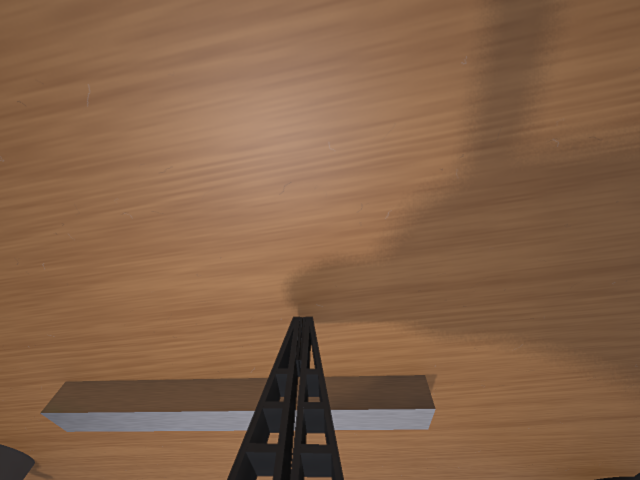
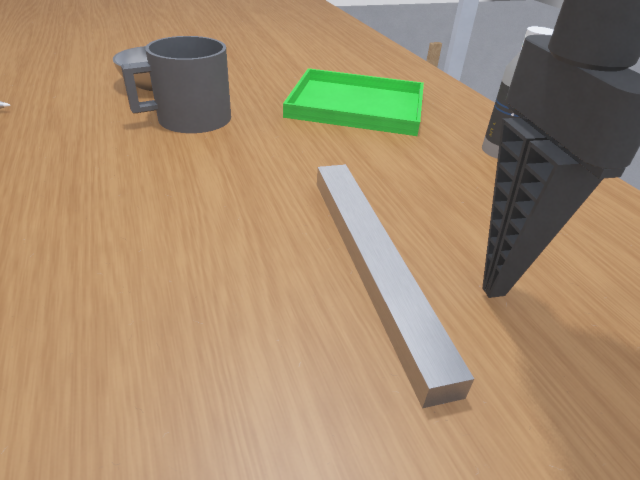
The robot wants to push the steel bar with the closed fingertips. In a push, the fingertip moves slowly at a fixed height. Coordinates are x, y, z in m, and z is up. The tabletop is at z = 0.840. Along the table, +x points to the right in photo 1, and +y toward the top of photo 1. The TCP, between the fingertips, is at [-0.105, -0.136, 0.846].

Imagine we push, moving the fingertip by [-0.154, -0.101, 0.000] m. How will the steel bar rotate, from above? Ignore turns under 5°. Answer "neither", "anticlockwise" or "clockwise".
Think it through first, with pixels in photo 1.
The push goes from [303, 325] to [100, 409].
In photo 1, it goes mostly left.
The center of mass is at [239, 404]. Projected to the push's height, it's at [240, 397].
The push's line passes above the center of mass.
Pushing left, above the center of mass, turns it counterclockwise.
Answer: anticlockwise

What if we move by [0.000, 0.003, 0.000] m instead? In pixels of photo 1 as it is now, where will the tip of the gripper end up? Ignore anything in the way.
[303, 321]

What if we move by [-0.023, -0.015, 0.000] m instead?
[263, 341]

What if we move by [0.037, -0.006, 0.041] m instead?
[390, 421]
